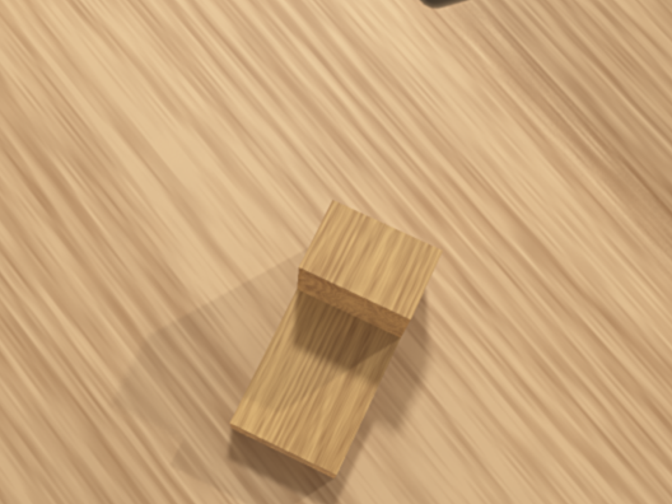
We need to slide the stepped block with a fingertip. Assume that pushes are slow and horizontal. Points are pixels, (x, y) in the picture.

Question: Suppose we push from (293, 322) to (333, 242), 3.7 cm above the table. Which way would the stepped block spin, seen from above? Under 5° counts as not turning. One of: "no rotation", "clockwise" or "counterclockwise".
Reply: clockwise
